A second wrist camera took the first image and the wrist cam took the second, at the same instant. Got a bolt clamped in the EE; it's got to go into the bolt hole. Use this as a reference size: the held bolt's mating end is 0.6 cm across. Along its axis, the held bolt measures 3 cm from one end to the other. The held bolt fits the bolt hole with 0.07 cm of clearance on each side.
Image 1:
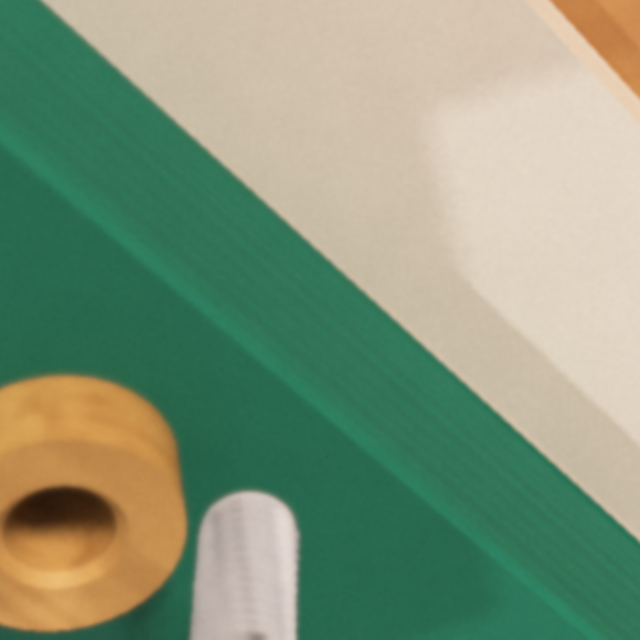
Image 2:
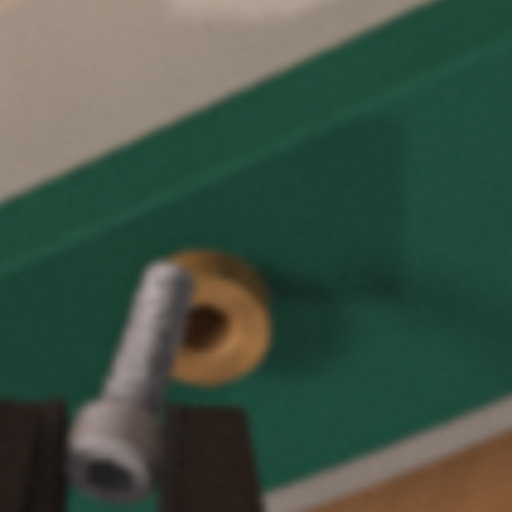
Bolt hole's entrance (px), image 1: (60, 537)
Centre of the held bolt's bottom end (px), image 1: (249, 530)
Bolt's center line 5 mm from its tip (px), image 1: (246, 581)
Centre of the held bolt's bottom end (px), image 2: (170, 281)
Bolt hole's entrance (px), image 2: (203, 332)
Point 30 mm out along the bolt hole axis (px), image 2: (195, 496)
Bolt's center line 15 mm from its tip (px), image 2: (141, 371)
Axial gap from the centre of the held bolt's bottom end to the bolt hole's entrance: 8.0 mm
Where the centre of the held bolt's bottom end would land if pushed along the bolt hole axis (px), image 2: (174, 246)
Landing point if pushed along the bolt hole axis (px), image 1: (234, 446)
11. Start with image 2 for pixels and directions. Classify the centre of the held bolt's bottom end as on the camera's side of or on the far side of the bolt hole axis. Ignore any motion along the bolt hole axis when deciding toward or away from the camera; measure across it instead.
Camera's side
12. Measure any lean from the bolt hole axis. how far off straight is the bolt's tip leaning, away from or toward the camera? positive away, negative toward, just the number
-7.3°
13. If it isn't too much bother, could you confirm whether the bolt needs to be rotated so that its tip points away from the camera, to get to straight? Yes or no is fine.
Yes
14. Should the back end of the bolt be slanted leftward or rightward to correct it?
It should be slanted rightward.
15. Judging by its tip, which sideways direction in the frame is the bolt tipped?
Right
